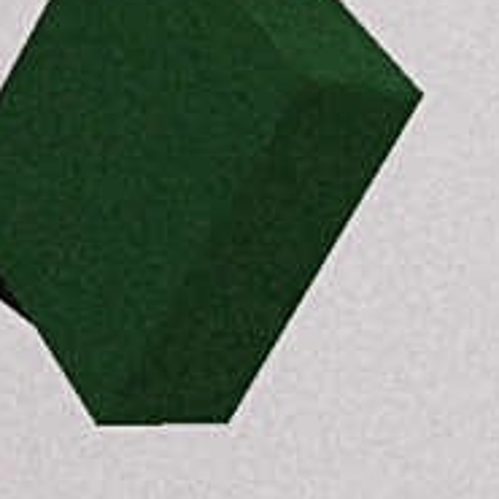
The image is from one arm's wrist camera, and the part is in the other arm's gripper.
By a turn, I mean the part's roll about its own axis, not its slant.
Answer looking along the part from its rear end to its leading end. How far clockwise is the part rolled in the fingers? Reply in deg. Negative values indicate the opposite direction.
+3
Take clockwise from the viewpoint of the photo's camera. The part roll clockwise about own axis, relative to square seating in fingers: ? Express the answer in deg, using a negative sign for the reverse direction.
-3
